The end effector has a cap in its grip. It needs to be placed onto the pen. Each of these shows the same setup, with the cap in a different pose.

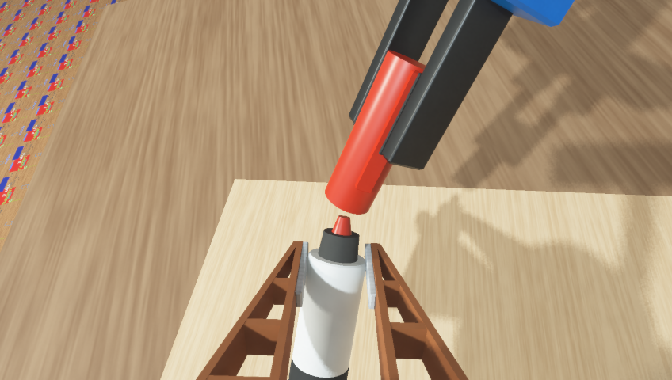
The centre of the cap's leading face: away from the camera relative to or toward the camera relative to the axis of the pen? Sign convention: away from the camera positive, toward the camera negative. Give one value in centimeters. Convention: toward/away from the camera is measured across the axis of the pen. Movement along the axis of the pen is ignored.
0.00

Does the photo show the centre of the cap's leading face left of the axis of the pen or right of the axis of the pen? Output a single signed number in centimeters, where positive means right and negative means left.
-0.01

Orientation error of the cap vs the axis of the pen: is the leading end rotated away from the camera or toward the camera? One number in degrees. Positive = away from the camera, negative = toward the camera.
19.9

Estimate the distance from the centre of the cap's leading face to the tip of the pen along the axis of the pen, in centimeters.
0.64 cm

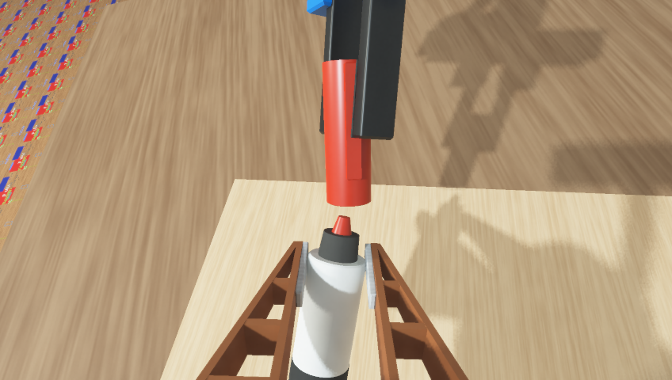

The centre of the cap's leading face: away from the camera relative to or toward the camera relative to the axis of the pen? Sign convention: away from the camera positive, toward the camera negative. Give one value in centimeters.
1.12

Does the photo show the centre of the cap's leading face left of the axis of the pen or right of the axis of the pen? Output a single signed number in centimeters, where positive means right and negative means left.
0.08

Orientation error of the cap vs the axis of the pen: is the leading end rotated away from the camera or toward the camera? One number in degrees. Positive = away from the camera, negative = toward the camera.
6.4

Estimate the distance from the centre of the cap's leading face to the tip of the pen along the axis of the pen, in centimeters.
0.45 cm

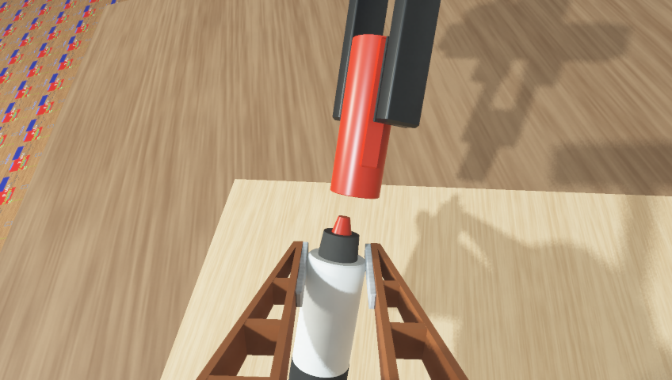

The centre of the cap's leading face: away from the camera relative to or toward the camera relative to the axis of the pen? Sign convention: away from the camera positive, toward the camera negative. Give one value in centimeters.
-0.35

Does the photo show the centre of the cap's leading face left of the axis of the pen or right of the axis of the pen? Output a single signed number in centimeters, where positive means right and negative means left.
0.23

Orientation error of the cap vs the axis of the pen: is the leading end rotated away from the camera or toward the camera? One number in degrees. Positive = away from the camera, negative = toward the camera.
0.1

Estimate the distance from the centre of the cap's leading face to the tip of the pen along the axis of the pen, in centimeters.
0.94 cm

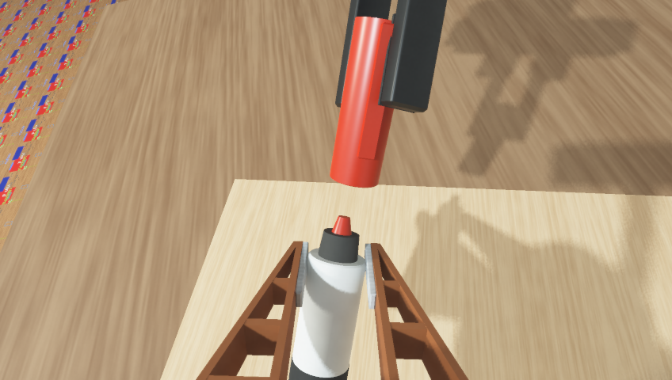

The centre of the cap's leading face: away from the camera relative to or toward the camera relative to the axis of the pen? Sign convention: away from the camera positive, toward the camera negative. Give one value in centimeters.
-0.21

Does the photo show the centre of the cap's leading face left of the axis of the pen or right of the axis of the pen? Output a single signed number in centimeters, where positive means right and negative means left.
0.12

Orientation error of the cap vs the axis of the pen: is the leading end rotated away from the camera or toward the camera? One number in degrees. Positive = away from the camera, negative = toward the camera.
11.9

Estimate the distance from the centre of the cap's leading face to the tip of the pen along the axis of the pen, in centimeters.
1.44 cm

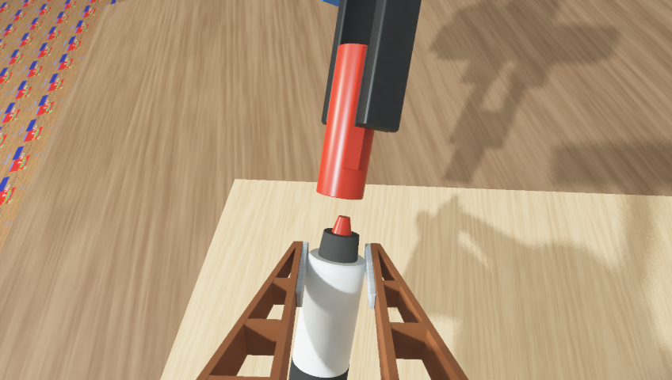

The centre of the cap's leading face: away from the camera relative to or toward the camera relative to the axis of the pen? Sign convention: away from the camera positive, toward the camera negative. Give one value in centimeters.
0.24

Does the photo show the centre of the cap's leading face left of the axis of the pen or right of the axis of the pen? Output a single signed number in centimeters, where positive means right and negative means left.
-0.30

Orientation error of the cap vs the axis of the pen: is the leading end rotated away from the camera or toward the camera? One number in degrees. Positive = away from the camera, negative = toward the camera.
0.0

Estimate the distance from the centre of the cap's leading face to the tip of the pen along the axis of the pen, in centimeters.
0.74 cm

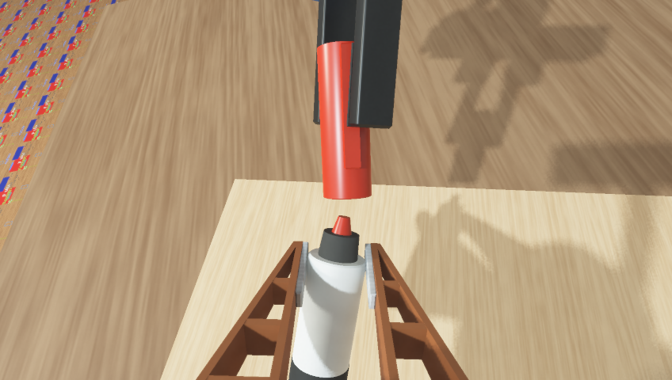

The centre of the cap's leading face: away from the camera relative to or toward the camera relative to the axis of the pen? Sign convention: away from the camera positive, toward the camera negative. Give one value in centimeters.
-0.02

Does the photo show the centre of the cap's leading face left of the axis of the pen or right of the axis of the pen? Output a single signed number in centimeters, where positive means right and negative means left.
0.00

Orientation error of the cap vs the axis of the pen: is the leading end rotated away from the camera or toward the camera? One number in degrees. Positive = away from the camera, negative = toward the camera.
-0.2

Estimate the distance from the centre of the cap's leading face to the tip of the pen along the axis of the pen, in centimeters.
0.78 cm
